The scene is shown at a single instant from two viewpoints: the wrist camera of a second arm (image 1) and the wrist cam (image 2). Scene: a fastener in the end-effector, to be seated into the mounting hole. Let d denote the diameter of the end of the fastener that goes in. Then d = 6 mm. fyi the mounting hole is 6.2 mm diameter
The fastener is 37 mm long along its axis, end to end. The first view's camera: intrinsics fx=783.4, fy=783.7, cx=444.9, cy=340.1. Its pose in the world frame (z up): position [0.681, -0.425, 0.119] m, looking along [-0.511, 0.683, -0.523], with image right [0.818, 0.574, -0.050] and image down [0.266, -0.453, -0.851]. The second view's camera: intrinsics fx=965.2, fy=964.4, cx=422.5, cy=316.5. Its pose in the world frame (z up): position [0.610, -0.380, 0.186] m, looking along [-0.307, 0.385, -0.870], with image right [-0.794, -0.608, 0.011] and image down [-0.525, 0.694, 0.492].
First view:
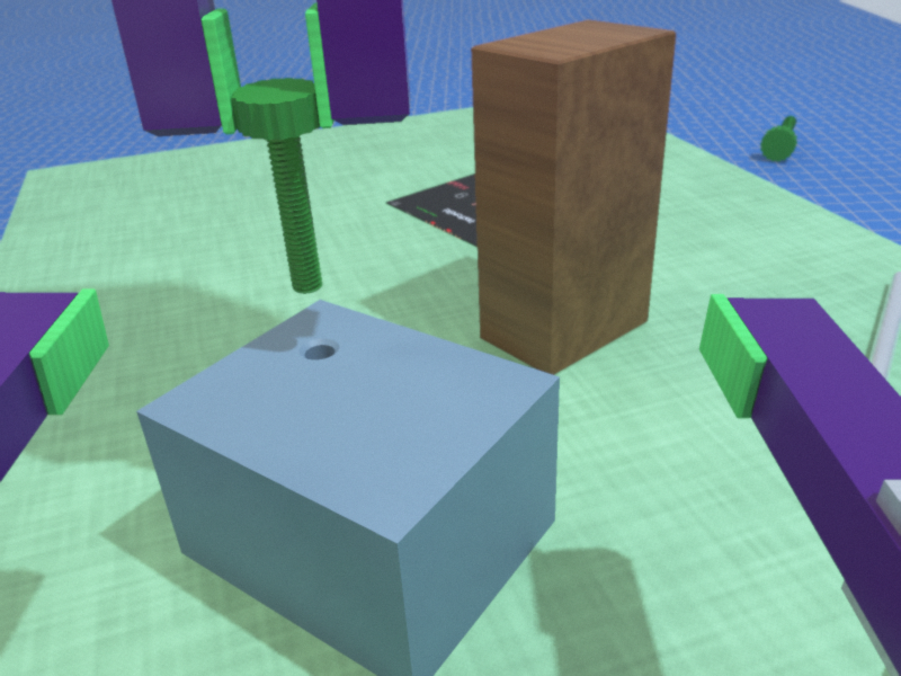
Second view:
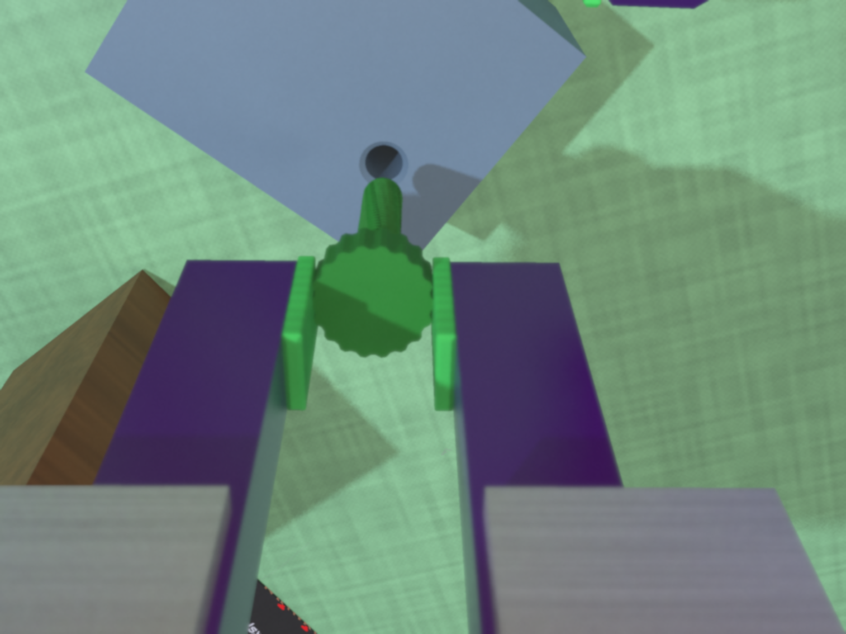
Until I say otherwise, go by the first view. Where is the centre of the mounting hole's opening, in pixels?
[319, 349]
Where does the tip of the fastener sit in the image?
[307, 286]
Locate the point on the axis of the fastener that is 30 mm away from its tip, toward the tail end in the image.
[282, 133]
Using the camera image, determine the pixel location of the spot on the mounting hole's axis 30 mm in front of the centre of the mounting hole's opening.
[297, 209]
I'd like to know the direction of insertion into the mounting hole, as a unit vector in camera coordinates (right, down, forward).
[0.05, 0.85, 0.52]
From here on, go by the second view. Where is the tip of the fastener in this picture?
[382, 195]
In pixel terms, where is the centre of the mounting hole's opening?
[383, 165]
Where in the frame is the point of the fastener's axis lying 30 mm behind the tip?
[375, 277]
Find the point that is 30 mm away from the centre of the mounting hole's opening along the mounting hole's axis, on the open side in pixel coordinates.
[378, 243]
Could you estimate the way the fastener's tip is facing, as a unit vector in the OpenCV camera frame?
[-0.01, -0.45, 0.89]
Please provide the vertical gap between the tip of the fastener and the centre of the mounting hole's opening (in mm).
14.5 mm
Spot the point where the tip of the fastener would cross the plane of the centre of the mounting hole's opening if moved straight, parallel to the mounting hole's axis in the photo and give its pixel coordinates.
[385, 161]
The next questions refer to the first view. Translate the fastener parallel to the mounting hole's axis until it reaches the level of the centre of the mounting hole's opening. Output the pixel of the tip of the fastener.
[317, 350]
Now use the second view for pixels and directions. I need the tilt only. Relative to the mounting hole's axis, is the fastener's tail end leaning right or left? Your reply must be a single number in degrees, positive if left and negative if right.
1
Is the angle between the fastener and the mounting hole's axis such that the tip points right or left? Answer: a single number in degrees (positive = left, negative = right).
-1
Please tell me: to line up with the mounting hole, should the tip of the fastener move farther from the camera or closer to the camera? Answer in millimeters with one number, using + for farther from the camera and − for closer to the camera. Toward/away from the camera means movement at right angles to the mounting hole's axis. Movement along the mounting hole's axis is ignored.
0.6
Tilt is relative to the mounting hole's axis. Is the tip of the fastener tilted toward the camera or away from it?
away
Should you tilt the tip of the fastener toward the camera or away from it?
toward
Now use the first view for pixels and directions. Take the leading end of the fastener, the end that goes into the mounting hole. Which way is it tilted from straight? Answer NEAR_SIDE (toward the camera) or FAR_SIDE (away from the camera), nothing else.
FAR_SIDE
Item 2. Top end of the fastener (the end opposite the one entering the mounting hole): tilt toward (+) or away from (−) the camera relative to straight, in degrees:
3°
